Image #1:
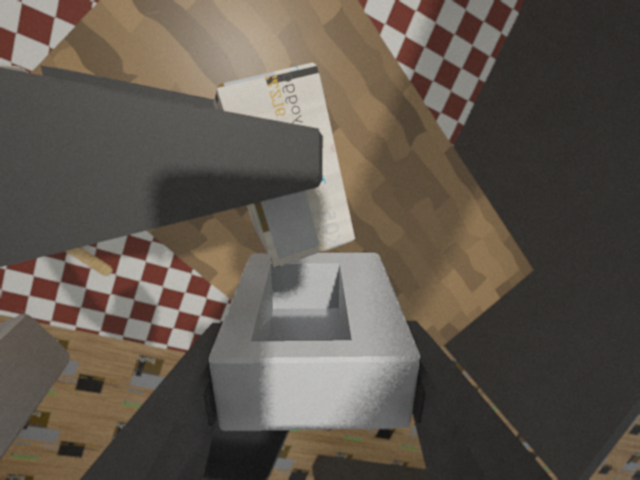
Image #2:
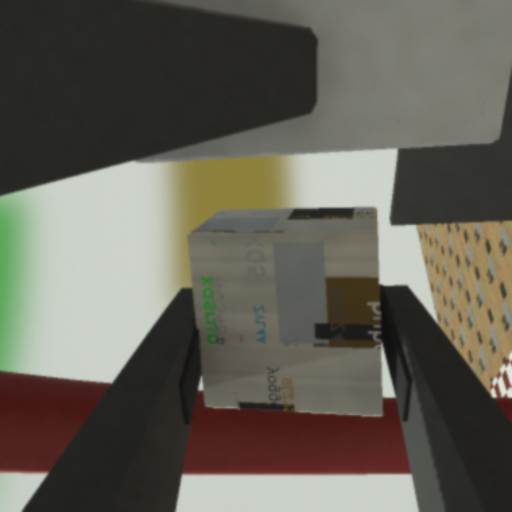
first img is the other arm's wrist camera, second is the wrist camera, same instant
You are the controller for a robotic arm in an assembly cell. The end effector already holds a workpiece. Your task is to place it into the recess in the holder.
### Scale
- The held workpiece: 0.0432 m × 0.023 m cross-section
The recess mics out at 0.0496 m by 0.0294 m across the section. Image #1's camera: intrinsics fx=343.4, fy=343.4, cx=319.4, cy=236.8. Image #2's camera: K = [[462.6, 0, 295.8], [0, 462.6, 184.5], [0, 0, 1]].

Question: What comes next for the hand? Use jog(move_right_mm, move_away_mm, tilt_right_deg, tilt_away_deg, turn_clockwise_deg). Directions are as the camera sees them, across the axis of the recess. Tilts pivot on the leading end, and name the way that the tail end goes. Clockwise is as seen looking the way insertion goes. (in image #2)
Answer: jog(1.9, 2.1, -3, 13, 17)

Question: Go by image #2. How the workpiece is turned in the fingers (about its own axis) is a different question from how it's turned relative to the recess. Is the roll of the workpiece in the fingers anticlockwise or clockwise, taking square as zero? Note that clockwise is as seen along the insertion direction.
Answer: anticlockwise
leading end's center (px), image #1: [296, 232]
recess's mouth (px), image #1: [303, 295]
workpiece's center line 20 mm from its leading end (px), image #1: [279, 172]
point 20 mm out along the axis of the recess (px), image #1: [302, 243]
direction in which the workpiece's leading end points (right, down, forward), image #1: [0.23, 0.90, 0.36]
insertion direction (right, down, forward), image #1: [0.00, 0.92, 0.38]
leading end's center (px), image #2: [288, 218]
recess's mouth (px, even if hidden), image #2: [295, 117]
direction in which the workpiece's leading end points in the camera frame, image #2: [-0.06, -0.98, -0.18]
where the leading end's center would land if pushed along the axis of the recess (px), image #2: [286, 120]
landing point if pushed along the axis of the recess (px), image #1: [298, 298]
